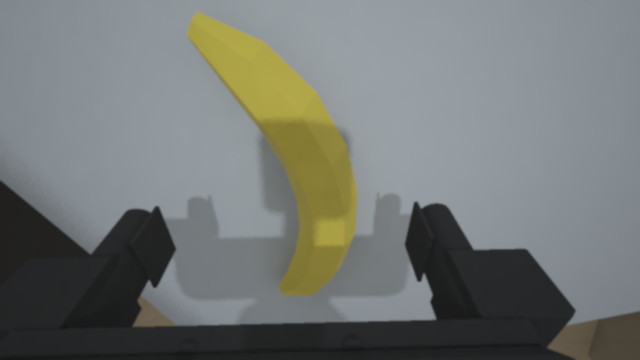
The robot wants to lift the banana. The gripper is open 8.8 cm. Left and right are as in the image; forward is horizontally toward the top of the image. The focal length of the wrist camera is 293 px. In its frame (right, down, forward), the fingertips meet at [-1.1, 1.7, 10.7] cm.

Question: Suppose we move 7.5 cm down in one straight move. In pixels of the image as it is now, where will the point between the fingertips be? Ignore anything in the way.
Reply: [297, 136]

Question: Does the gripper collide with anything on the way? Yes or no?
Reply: Yes

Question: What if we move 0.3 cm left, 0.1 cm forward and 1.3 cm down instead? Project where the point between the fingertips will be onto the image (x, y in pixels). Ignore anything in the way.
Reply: [283, 201]

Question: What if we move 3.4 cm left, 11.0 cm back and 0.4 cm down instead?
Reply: [242, 359]

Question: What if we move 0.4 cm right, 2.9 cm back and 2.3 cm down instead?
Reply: [305, 237]

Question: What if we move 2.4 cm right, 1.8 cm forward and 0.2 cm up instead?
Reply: [359, 188]

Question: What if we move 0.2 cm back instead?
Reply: [289, 230]

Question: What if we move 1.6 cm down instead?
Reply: [291, 198]

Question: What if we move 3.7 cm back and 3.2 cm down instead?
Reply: [297, 235]

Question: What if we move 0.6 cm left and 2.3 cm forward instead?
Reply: [266, 174]
